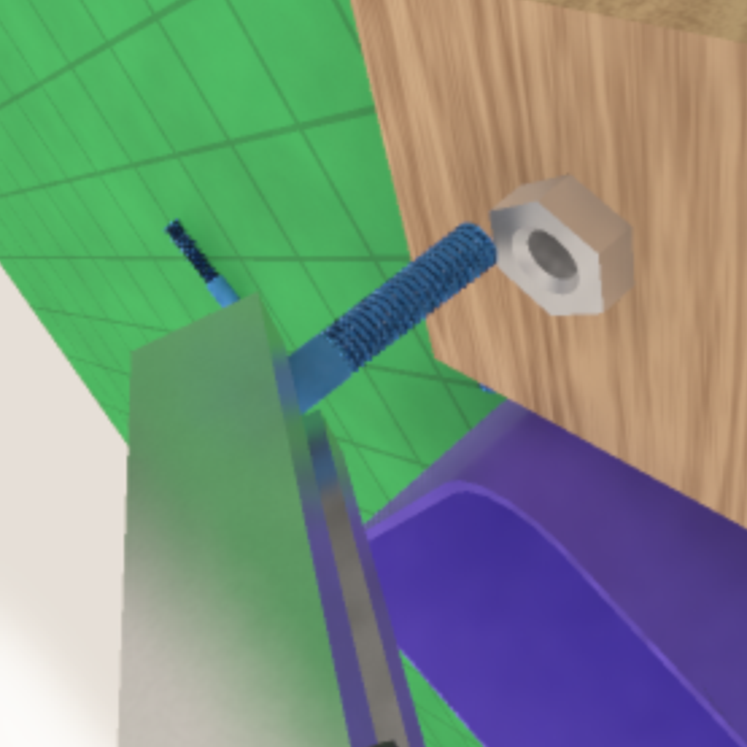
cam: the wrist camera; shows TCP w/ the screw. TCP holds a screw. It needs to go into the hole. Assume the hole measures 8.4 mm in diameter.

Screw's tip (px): (479, 242)
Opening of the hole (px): (544, 261)
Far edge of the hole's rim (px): (531, 271)
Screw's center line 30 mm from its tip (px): (320, 365)
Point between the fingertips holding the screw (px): (240, 403)
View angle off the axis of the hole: 57 degrees
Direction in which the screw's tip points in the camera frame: [0.79, -0.60, 0.12]
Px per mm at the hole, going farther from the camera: 4.1
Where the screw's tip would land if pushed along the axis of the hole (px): (488, 235)
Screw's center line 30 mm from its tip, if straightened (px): (330, 366)

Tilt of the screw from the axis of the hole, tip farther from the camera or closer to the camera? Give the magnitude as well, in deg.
Closer, 5 degrees

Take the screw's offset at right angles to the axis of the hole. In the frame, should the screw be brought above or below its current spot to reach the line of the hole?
Below

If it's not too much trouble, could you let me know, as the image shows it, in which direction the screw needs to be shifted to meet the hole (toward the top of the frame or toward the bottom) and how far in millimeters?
Toward the bottom of the frame, 7.9 mm

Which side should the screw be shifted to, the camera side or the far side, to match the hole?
The camera side, 6.0 mm.

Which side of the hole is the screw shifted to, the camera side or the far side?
The far side, 6.0 mm.
